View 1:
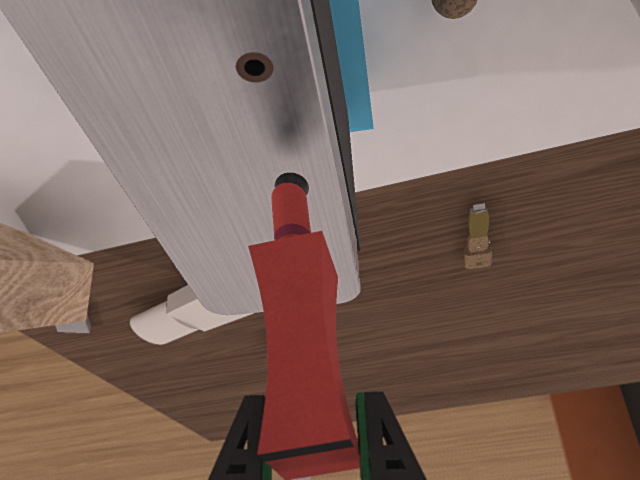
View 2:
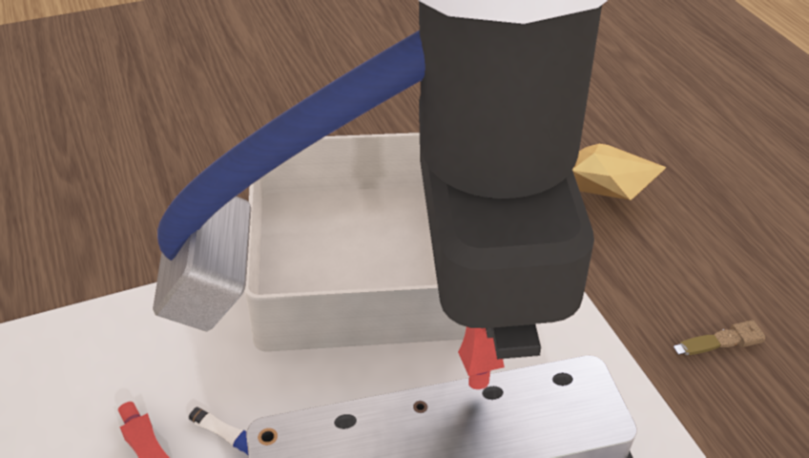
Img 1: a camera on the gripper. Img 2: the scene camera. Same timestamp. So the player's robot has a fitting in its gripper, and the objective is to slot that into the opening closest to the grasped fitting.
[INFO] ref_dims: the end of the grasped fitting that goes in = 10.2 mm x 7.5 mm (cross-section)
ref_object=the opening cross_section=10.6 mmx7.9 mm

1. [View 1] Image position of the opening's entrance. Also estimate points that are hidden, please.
(291, 187)

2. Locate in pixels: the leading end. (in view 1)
(289, 197)

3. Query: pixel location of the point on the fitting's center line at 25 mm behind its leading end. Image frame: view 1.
(299, 297)

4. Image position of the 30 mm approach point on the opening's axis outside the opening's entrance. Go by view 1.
(293, 299)

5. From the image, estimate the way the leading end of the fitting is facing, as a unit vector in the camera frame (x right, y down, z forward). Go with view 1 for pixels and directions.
[-0.11, -0.81, 0.58]

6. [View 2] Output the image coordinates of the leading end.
(478, 383)

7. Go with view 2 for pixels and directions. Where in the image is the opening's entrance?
(492, 392)

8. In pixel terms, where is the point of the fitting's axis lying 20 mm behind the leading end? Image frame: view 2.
(481, 355)

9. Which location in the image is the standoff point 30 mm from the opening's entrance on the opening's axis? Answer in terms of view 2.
(499, 354)

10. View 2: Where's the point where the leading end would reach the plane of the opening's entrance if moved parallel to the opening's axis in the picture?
(477, 394)

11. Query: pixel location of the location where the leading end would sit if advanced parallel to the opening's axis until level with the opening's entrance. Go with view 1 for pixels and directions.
(288, 165)

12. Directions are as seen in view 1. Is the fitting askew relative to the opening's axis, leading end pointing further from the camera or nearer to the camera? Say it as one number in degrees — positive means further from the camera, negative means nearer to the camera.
1

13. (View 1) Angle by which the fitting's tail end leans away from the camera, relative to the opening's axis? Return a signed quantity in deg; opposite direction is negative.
-1

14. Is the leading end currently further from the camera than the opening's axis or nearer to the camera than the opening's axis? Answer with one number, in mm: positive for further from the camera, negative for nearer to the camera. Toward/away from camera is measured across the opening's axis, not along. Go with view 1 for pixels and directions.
-7.5

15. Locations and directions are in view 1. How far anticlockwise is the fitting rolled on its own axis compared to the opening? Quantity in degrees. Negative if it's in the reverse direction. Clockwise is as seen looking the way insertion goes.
2

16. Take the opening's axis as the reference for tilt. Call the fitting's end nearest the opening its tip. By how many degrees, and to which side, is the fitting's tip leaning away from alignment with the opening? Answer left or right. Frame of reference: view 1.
4 degrees, left

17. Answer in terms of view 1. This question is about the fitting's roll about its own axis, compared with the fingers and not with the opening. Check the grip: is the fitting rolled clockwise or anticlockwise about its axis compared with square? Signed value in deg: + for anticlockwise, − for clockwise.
11

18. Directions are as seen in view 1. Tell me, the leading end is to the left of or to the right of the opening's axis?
left

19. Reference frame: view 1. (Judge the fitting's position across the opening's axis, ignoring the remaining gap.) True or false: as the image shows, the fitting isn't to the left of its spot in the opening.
False

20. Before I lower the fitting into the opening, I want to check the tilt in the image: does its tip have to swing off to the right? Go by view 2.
No

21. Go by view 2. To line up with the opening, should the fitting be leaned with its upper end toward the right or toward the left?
Its upper end should be leaned toward the right.
